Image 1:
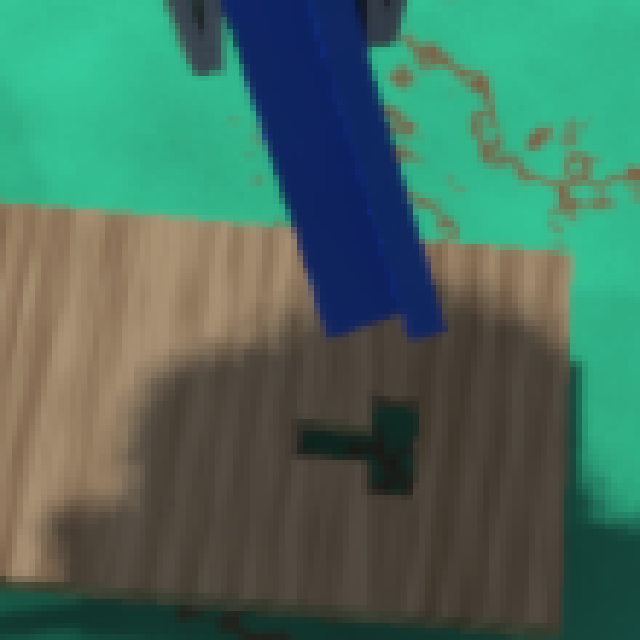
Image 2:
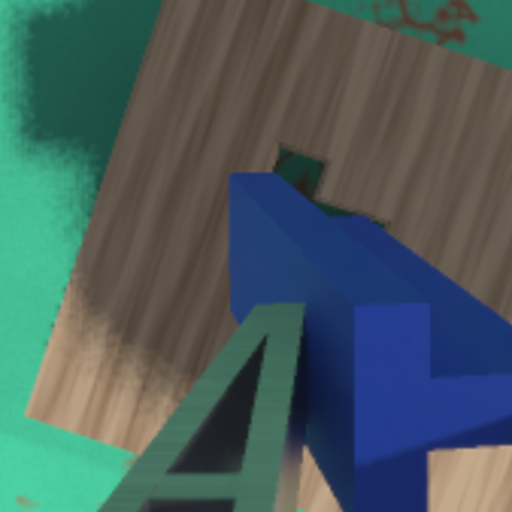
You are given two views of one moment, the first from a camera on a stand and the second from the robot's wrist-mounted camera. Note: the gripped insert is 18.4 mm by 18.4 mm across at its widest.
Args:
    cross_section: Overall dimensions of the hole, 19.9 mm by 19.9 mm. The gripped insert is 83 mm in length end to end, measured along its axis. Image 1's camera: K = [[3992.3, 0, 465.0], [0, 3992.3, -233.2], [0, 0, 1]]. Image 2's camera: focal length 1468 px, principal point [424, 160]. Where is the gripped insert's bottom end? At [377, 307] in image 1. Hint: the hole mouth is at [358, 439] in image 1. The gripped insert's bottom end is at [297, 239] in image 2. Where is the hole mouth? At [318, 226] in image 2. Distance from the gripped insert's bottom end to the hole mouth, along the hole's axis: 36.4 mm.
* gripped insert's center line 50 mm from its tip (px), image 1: [315, 101]
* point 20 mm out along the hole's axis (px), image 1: [367, 364]
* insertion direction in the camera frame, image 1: [-0.09, 0.72, 0.68]
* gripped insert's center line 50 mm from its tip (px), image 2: [377, 321]
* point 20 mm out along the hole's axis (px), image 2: [308, 238]
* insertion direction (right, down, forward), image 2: [0.00, -0.04, 1.00]
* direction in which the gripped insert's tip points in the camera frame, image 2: [-0.25, -0.12, 0.96]
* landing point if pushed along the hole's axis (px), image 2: [317, 217]
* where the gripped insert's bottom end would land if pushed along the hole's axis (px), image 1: [361, 445]
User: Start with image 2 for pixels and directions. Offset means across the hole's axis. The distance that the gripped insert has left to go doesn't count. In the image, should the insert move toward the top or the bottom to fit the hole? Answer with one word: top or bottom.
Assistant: bottom
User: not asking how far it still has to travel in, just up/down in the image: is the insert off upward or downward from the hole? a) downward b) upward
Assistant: b
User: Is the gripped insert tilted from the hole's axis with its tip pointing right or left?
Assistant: left
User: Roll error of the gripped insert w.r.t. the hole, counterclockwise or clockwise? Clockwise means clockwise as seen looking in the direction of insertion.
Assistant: counterclockwise
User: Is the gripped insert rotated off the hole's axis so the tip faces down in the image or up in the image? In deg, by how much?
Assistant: up, 4°
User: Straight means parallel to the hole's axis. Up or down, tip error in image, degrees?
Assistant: Up 4°
